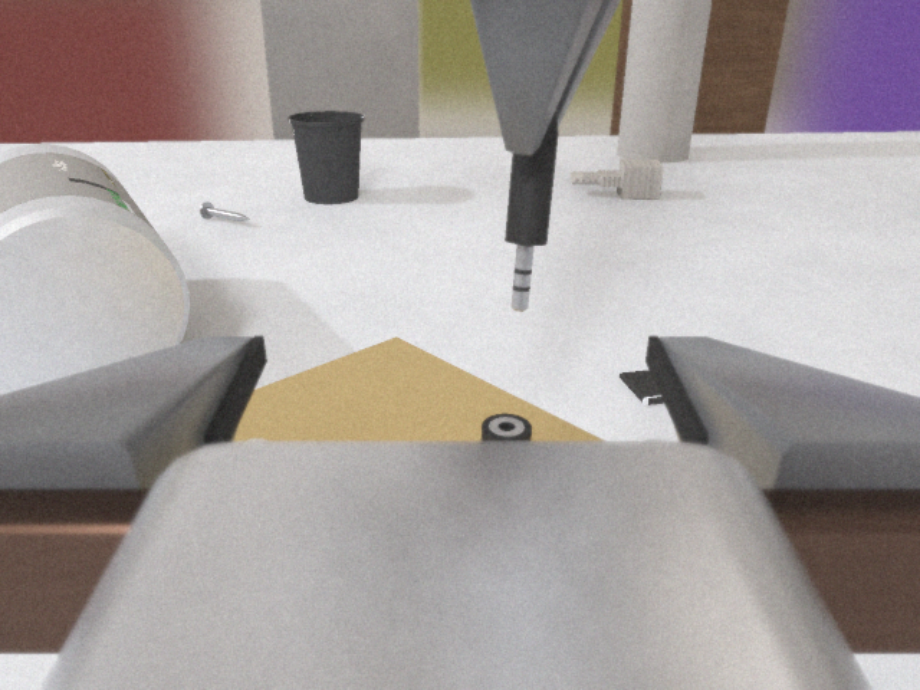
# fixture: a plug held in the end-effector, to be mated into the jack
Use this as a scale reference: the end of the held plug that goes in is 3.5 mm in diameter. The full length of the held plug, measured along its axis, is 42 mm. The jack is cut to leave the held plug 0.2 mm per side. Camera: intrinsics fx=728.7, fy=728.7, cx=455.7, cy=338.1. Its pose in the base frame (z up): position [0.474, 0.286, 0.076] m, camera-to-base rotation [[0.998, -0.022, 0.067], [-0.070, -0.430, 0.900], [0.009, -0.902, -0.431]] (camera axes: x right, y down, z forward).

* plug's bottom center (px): [519, 310]
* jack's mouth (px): [506, 426]
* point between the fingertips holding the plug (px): [532, 144]
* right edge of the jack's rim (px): [515, 427]
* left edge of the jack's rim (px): [498, 426]
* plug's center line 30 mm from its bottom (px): [533, 159]
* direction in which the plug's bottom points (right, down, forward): [-0.07, 0.96, 0.28]
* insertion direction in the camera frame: [-0.01, 0.90, 0.43]
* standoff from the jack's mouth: 28 mm
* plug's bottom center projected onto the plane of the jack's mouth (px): [513, 427]
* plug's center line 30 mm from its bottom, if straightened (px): [526, 162]
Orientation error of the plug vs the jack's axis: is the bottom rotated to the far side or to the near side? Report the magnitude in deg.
near side, 9 degrees
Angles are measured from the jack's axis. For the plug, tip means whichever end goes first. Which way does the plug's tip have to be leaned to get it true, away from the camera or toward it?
Away
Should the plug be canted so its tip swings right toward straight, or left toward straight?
Right
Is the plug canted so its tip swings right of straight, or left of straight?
Left
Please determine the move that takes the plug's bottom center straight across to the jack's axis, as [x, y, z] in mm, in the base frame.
[-1.4, 0.6, 0.0]
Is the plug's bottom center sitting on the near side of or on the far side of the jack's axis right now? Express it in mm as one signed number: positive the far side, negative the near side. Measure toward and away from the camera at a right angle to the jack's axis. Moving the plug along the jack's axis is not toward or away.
0
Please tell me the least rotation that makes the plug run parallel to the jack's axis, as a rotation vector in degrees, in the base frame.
[9, -4, 0]
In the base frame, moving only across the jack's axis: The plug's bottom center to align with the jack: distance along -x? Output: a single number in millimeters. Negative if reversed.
1
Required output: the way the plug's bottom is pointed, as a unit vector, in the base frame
[-0.07, -0.15, -0.99]
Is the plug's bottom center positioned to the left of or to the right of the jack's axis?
right
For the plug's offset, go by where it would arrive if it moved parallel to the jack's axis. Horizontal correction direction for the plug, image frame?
left
